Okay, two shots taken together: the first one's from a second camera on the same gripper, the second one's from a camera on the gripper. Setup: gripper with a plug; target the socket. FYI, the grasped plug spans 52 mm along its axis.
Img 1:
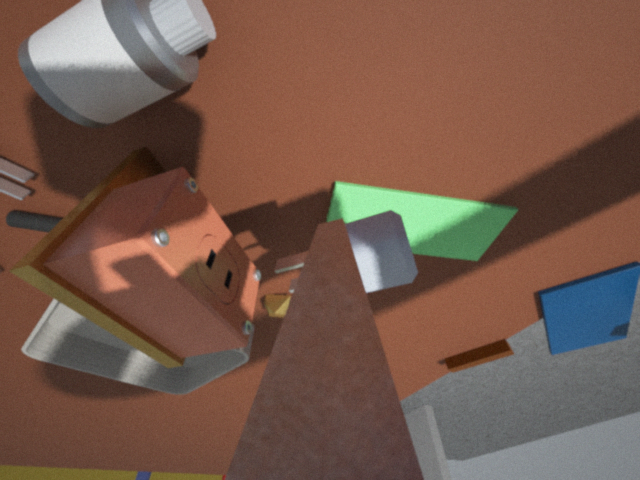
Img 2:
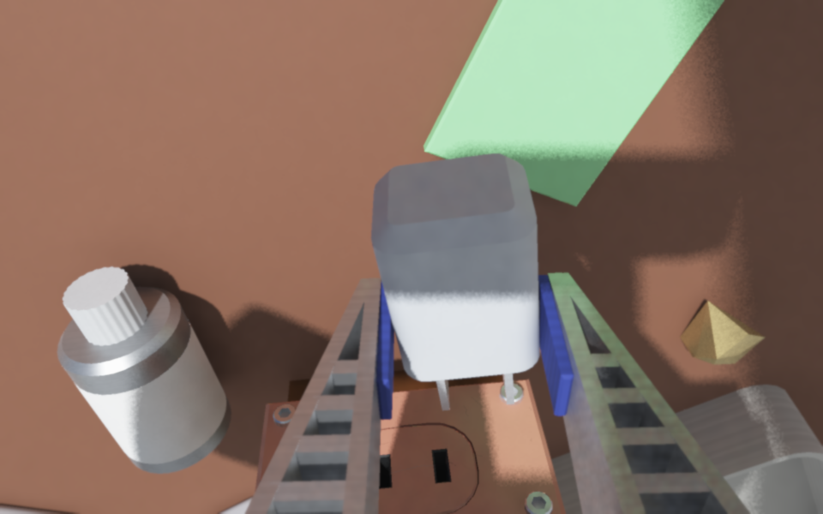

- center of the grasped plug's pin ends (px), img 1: (283, 276)
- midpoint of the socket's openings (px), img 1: (220, 269)
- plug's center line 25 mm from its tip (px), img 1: (339, 262)
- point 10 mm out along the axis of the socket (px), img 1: (243, 263)
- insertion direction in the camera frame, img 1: [-0.95, 0.23, 0.20]
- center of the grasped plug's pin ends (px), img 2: (477, 395)
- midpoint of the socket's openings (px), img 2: (412, 468)
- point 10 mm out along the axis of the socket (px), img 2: (409, 441)
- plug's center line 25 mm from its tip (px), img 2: (465, 311)
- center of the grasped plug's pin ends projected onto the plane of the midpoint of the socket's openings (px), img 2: (476, 453)
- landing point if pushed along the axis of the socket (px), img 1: (239, 286)
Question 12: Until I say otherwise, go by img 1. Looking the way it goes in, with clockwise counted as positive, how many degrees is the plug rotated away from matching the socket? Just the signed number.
+4.0
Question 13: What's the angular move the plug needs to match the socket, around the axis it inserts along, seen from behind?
4.0 degrees counterclockwise
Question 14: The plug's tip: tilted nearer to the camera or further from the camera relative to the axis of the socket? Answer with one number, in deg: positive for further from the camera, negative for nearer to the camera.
6.0
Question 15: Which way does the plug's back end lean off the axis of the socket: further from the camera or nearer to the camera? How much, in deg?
6.0° nearer
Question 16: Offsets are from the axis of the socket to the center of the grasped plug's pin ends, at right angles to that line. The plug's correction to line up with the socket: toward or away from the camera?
Toward
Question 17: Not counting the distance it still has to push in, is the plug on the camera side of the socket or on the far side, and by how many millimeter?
On the far side, 12 mm.
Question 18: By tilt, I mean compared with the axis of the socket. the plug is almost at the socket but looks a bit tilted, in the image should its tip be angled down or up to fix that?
its tip should be angled up.
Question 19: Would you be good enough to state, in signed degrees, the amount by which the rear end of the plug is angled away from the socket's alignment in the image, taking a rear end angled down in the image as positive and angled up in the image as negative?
-2.1°
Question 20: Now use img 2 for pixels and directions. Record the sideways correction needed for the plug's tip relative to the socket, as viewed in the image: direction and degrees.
Left, 5.5°
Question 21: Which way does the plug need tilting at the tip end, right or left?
Left
